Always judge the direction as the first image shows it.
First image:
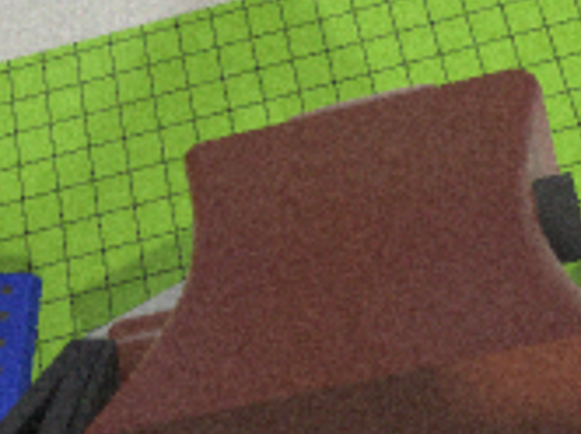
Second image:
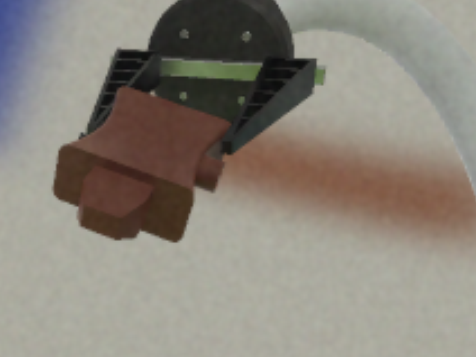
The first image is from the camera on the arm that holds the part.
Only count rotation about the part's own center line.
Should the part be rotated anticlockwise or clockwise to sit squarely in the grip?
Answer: Clockwise
